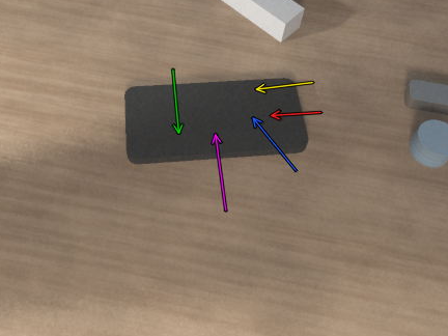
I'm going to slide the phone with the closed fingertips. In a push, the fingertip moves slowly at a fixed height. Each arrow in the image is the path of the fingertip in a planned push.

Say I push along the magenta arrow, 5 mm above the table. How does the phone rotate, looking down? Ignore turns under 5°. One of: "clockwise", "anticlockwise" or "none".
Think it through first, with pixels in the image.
The push goes from (225, 210) to (215, 134).
In the image, it goes mostly up.
The center of mass is at (214, 119).
The push's line passes through the center of mass.
Pushing up, through the center of mass, slides it with almost no turn.
Answer: none
